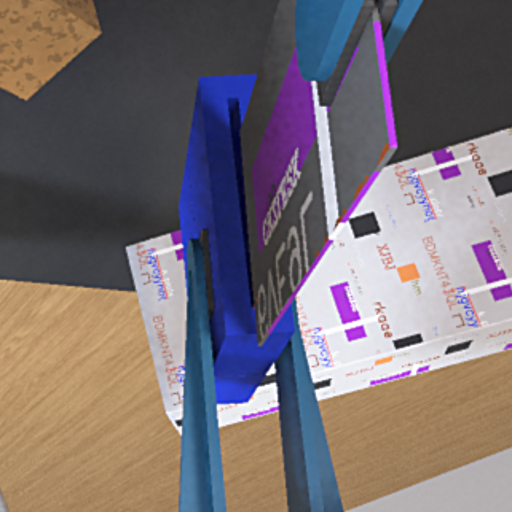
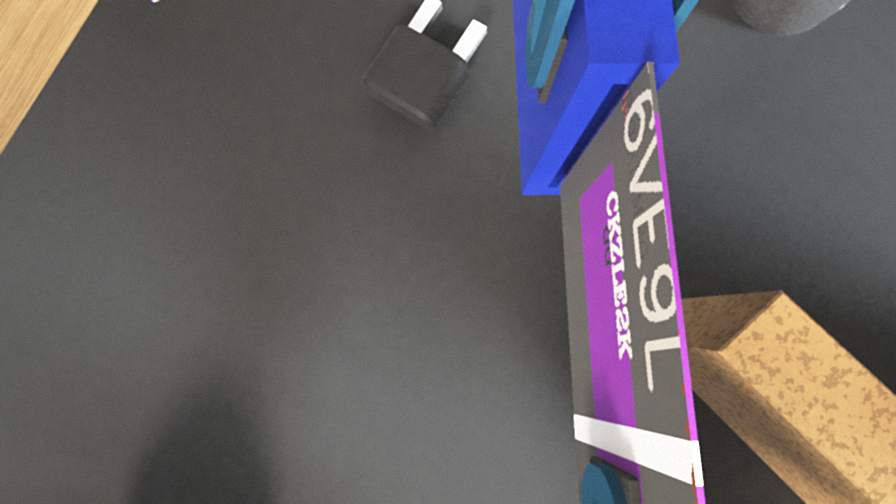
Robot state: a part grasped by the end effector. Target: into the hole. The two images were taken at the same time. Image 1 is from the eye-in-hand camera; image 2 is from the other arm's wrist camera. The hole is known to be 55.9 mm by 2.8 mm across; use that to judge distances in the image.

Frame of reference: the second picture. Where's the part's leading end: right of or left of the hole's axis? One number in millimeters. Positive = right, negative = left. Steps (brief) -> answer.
Tip at (595, 137), hole at (578, 147)
Gap along the axis ≈ 2.8 mm
Pushed straight in, it lands at (594, 126)
Its miss has a component of 17.1 px right
Scale that way ≈ 4.55 px/mm
Offset = 17.1 / 4.55 = 3.8 mm
So: 3.8
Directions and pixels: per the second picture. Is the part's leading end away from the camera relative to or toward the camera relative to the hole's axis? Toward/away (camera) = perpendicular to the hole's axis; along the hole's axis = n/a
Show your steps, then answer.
The second picture: tip at (595, 137), hole at (578, 147)
The first picture: tip at (250, 235), hole at (244, 198)
Let g be the gap along the axis, d the offset away from the second picture's camera, and s the offset to the right in the second picture
s ≈ 3.7 mm
In the second picture it looks -1.6 mm out along the axis: 0.92 g + 0.4 d - 0.01 s = -1.6
In the first picture it looks 3.9 mm across the axis (right is positive): -0.64 d - 0.77 s = 3.9
Solving: g = 2.9 mm, d = -10.5 mm
So: Toward
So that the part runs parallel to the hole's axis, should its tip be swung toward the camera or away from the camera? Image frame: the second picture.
Toward
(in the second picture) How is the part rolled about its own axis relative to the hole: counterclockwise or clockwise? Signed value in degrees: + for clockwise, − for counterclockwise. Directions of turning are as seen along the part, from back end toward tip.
1
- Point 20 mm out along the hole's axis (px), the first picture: (258, 153)
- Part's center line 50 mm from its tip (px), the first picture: (301, 114)
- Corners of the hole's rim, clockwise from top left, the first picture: (226, 98), (238, 97), (263, 306), (251, 307)
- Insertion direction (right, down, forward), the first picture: [0.00, 0.28, 0.96]
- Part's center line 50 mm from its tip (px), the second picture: (614, 375)
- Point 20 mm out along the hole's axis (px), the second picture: (584, 227)
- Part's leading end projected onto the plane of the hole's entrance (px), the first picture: (248, 240)
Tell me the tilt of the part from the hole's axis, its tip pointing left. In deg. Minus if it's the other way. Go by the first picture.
1
